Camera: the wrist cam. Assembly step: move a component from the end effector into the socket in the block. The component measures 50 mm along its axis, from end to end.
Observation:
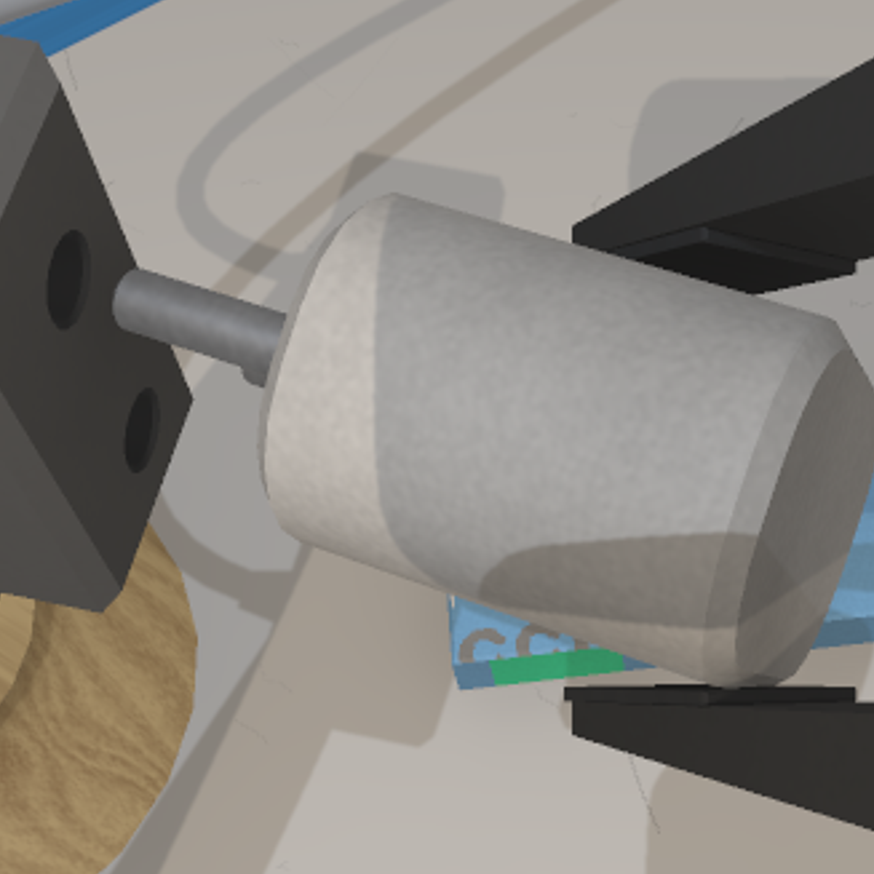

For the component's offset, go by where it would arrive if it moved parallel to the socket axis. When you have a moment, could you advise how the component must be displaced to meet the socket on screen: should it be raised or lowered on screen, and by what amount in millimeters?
Lowered, 3 mm
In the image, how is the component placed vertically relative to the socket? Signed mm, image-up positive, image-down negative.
+3 mm
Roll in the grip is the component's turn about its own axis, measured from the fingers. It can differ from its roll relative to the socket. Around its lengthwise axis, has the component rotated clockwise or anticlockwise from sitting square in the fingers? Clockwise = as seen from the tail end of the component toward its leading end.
clockwise
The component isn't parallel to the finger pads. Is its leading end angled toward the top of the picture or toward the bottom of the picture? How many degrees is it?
up, 19°
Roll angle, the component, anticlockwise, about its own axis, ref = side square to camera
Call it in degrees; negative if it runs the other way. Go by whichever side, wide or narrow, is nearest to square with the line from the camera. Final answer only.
-4
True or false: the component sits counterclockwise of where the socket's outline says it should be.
True.
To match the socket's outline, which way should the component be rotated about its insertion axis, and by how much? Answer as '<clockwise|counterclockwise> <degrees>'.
clockwise 24
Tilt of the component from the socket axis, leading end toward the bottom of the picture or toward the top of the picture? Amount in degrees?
up, 6°
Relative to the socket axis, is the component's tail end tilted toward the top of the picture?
no
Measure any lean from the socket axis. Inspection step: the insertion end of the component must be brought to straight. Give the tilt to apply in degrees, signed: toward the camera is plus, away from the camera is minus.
11°
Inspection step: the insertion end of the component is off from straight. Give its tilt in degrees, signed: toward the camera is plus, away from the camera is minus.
-11°
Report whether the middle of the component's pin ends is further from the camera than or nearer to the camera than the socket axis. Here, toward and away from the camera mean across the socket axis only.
further
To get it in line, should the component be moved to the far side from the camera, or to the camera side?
To the camera side, 9 mm.
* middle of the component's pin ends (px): (193, 328)
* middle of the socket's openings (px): (108, 360)
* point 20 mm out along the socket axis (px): (385, 414)
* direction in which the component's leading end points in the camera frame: [-0.92, -0.32, 0.25]
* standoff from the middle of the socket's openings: 2 mm
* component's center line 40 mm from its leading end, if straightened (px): (716, 429)
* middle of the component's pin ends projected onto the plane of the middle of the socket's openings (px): (166, 323)
